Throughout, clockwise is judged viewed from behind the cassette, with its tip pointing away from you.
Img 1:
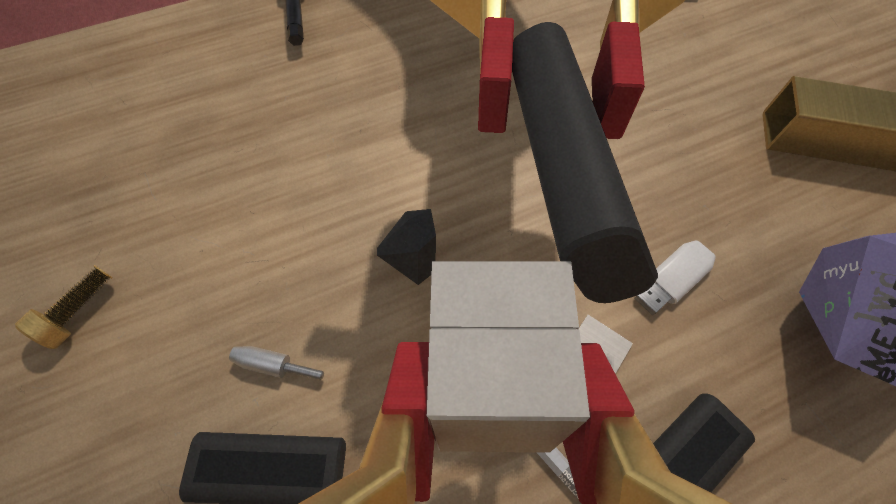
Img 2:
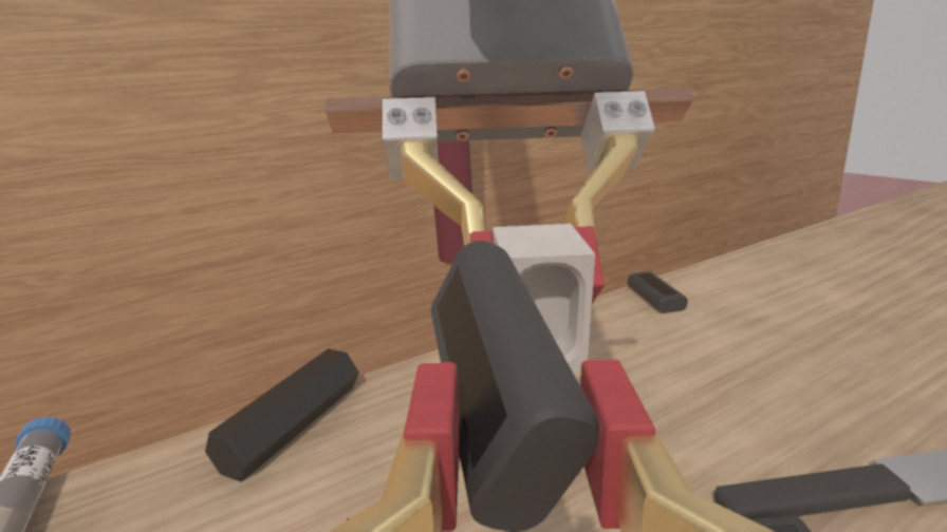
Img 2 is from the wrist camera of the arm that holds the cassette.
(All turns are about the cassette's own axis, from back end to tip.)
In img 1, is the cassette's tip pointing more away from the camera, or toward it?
toward

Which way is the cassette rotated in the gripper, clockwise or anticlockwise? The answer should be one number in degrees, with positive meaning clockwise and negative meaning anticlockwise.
28

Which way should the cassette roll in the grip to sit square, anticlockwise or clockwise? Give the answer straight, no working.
anticlockwise
